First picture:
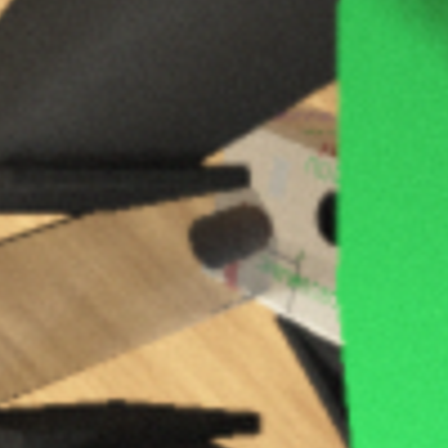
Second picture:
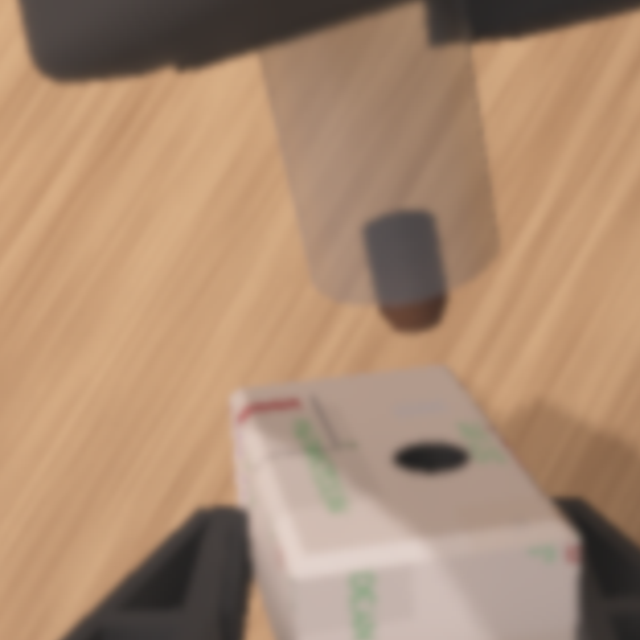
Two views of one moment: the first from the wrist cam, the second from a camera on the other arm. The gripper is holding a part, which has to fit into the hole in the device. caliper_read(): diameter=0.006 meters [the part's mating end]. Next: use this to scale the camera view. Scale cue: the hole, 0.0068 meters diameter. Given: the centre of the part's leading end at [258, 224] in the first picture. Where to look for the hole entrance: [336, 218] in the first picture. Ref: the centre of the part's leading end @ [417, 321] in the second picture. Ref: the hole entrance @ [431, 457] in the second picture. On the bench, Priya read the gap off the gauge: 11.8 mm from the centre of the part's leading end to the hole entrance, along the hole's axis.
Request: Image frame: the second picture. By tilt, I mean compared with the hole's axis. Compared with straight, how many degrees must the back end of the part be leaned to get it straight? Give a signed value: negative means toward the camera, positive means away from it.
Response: +7.7°
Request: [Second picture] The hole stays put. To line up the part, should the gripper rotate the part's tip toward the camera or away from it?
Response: Rotate the tip 7.7° toward the camera.
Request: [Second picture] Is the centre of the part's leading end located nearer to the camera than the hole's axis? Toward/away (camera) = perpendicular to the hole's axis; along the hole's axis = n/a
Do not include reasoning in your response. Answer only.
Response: no
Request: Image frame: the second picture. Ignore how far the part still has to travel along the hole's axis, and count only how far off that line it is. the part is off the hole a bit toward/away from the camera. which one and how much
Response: away, 1.1 mm
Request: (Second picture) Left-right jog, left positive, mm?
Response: -1.0 mm
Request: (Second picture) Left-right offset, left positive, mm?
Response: 1.0 mm
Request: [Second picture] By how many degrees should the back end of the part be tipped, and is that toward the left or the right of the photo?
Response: 8.7°, toward the right.
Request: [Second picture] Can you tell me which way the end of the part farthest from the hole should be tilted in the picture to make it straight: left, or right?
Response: Right
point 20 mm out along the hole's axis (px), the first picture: [215, 226]
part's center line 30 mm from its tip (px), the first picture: [63, 297]
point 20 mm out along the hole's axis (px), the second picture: [427, 226]
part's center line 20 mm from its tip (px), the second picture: [370, 81]
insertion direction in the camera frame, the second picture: [0.03, 0.88, 0.48]
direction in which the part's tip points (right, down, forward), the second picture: [0.19, 0.80, 0.58]
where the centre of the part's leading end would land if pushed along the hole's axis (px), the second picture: [420, 452]
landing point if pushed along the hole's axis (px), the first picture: [327, 219]
